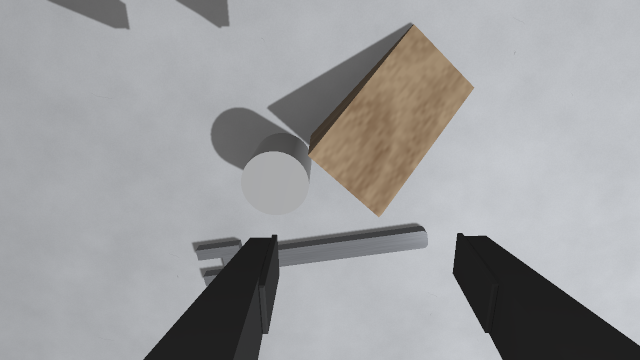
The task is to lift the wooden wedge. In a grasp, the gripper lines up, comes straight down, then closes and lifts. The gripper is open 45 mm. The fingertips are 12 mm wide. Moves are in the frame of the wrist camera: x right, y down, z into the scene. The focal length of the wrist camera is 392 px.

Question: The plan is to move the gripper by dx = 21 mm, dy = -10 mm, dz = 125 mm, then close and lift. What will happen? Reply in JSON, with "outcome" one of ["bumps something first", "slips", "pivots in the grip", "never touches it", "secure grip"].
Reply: {"outcome": "slips"}

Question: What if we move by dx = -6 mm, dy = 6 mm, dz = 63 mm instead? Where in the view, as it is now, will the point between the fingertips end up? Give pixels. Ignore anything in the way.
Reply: (334, 239)
